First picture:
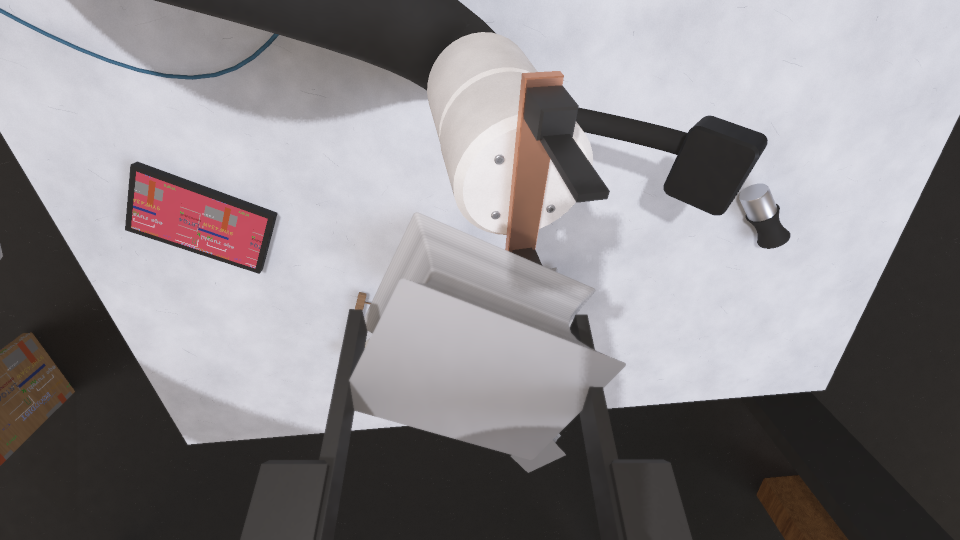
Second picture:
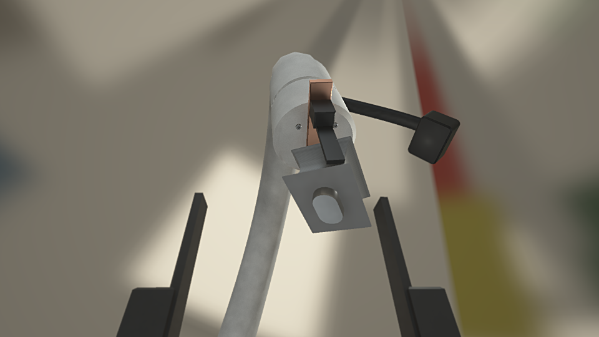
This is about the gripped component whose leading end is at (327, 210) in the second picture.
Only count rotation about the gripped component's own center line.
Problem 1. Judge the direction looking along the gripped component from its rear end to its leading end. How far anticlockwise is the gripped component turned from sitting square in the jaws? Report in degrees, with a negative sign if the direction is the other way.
-23
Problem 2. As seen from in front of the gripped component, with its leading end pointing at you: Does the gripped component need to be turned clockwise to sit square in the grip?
yes
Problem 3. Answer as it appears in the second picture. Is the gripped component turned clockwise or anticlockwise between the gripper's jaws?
anticlockwise
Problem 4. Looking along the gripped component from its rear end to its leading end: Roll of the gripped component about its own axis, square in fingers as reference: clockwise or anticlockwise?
clockwise
